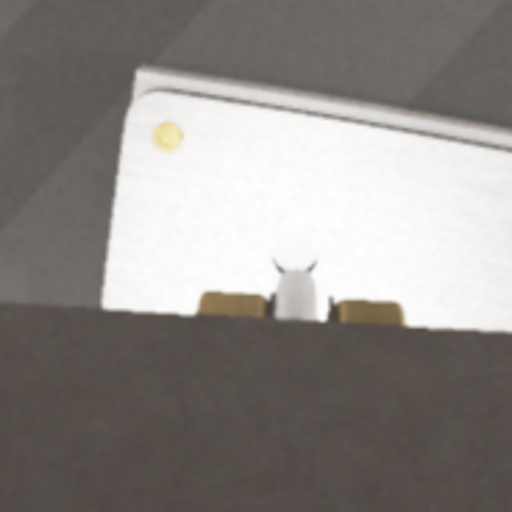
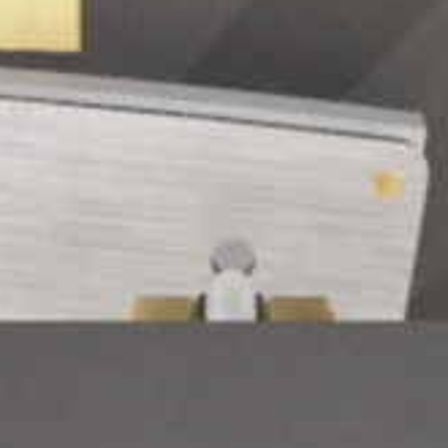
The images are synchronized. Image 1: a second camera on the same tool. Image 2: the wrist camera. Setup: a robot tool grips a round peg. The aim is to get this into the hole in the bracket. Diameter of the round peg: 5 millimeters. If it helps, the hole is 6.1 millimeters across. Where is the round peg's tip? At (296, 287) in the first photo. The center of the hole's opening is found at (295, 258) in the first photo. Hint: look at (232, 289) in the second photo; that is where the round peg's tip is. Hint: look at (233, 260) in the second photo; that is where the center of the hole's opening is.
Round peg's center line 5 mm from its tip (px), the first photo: (296, 302)
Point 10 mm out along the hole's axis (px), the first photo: (295, 284)
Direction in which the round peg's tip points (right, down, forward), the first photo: [-0.01, -0.34, 0.94]
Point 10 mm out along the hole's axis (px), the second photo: (233, 286)
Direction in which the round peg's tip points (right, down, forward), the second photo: [0.01, -0.35, 0.94]
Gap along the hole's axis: 11.1 mm
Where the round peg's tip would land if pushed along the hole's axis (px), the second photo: (231, 260)
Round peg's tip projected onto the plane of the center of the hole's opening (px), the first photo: (296, 258)
